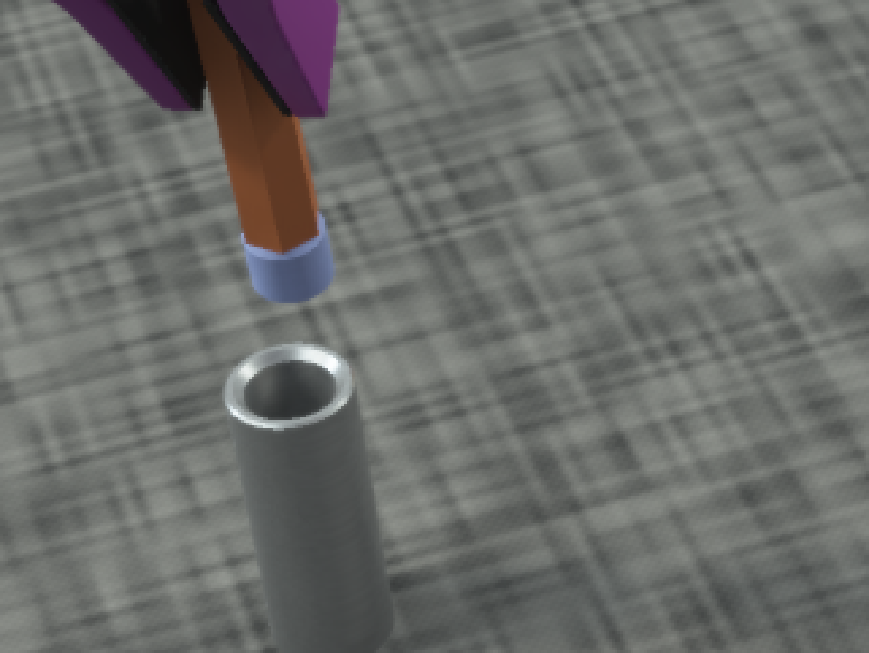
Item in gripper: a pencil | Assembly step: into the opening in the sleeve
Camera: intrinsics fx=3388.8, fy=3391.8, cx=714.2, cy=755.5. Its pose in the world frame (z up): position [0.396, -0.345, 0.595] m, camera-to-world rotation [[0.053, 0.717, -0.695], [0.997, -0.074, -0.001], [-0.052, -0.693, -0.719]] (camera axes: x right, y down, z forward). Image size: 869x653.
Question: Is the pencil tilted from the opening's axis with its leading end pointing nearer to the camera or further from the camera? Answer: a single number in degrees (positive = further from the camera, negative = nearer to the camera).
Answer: +6
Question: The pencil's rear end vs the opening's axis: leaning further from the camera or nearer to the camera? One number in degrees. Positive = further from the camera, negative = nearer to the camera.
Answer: -6
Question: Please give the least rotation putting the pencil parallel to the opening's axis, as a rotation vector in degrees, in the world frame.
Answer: [-1, -7, 0]
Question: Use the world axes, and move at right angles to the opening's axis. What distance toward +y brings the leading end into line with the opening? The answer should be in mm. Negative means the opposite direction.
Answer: -3.2
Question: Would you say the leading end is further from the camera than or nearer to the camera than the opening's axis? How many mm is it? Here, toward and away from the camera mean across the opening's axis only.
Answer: Nearer, 0.7 mm
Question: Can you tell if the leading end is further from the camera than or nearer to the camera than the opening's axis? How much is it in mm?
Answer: Nearer, 0.7 mm
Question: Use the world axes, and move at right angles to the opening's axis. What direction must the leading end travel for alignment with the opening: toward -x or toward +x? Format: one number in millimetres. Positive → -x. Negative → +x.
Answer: +0.2
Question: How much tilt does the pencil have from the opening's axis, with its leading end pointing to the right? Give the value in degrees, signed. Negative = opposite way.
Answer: +2
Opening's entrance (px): [288, 383]
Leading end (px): [294, 279]
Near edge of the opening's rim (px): [293, 412]
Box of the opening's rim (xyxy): [242, 353, 335, 413]
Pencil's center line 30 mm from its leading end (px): [253, 99]
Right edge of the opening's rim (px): [335, 375]
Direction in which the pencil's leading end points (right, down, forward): [0.07, 0.60, 0.79]
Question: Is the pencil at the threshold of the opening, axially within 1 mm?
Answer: No
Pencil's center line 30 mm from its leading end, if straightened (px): [259, 80]
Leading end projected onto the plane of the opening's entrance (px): [312, 382]
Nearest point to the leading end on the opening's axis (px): [269, 280]
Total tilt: 7°
